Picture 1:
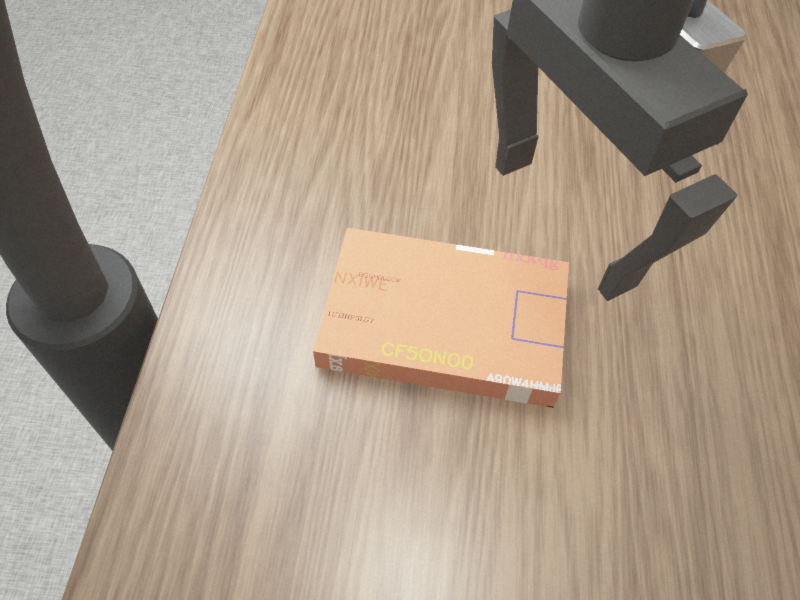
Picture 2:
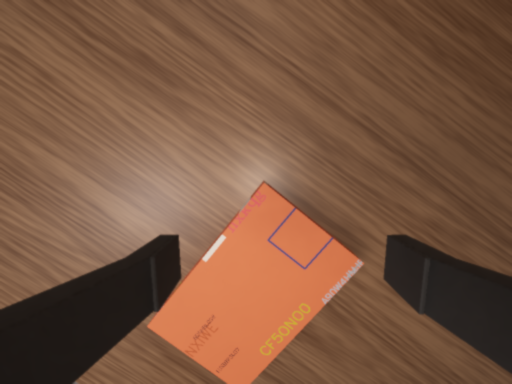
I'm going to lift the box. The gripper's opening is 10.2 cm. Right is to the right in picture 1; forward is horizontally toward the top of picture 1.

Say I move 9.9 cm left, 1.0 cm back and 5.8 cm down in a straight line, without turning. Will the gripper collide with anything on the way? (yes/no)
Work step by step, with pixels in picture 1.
Path of the gripper's tip: (562, 223) to (403, 285)
Height above the table: 9.4 cm to 3.6 cm
Nothing is in the way.
Answer: no
